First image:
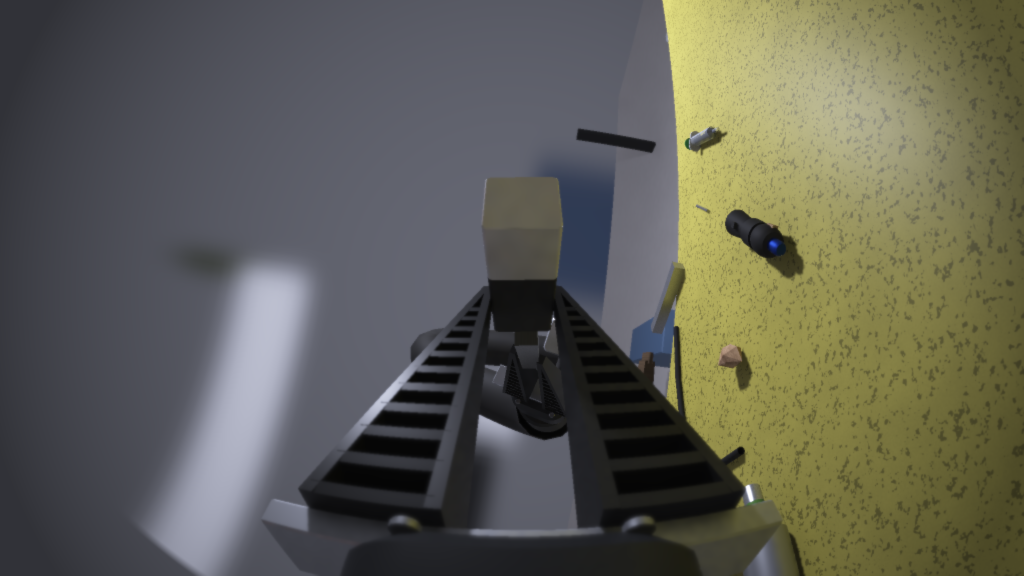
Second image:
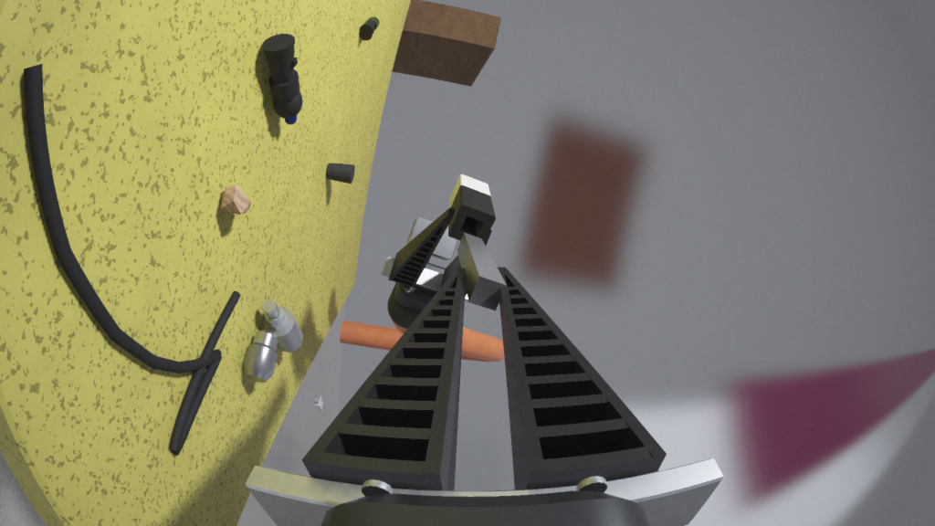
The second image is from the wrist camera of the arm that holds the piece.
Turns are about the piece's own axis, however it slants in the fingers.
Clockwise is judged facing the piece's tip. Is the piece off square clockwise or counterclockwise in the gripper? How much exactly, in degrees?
Counterclockwise, 23°
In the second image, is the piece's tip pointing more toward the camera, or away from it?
Away
